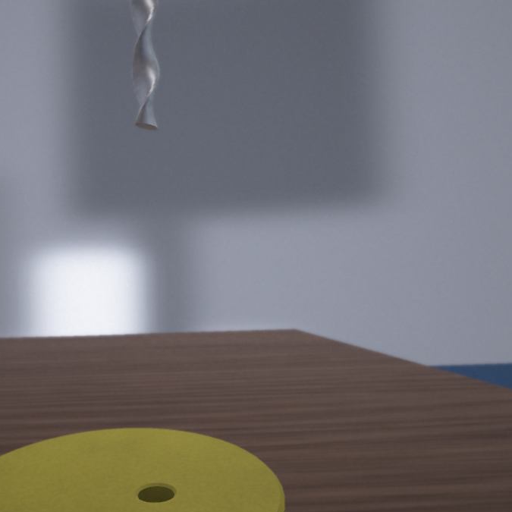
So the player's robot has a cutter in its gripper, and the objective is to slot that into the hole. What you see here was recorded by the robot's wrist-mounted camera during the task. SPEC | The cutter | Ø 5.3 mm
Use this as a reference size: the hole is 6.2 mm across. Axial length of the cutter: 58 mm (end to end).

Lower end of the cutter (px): (146, 126)
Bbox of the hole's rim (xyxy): [137, 483, 174, 501]
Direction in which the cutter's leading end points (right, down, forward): [0.02, 1.00, -0.03]
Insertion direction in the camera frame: [0.03, 1.00, -0.04]
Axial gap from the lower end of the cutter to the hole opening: 64.0 mm
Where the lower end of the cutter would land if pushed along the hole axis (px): (155, 483)
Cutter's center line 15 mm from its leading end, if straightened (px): (144, 45)

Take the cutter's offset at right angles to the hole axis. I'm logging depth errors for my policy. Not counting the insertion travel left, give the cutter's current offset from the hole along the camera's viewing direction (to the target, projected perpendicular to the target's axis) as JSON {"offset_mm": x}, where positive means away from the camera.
{"offset_mm": 3.3}
